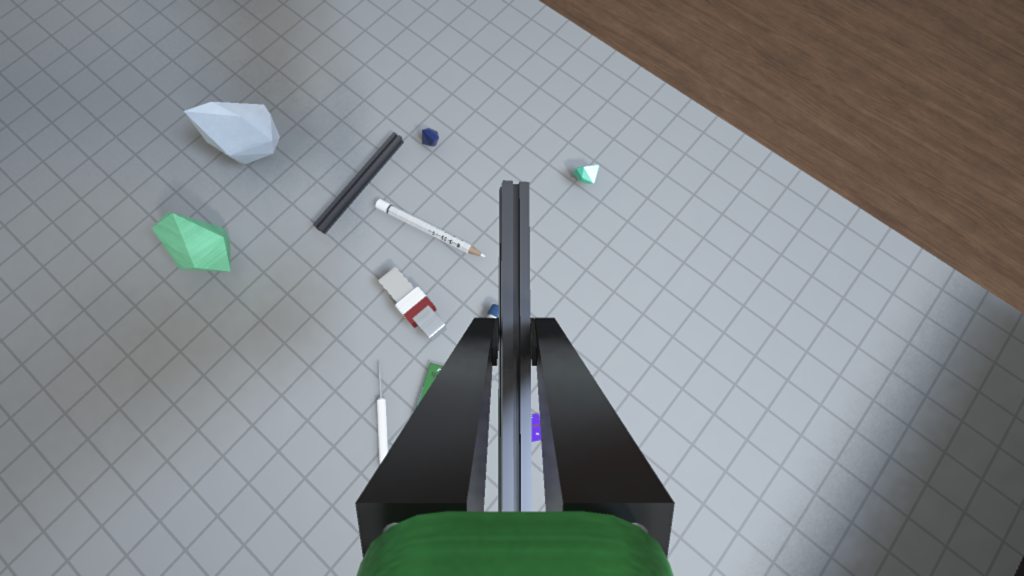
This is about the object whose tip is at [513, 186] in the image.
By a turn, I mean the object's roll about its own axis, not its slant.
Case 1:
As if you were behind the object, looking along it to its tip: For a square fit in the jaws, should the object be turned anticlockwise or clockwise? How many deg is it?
Anticlockwise, 10°
